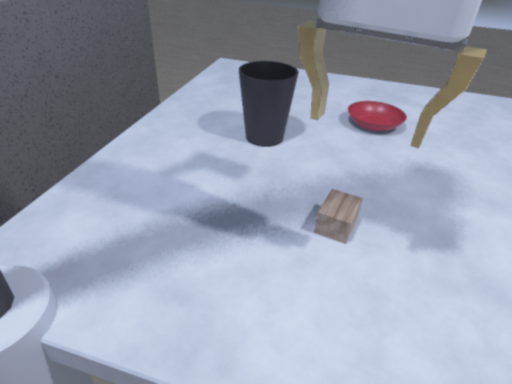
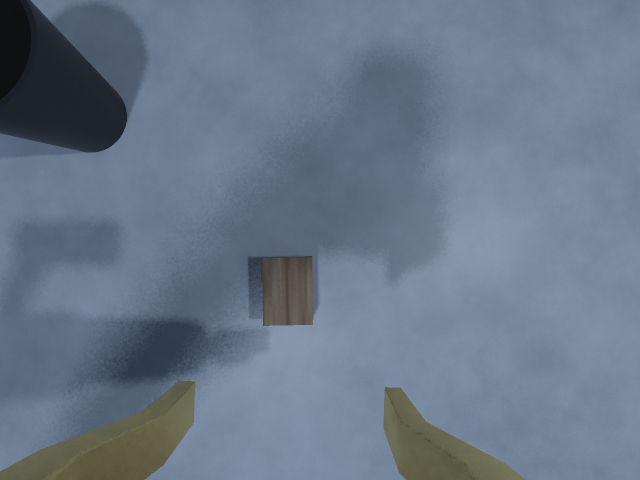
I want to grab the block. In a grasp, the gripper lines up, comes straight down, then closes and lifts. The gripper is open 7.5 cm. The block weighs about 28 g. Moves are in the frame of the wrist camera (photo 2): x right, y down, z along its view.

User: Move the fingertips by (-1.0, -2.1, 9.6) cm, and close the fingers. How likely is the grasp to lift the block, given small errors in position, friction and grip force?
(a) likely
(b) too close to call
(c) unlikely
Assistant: c
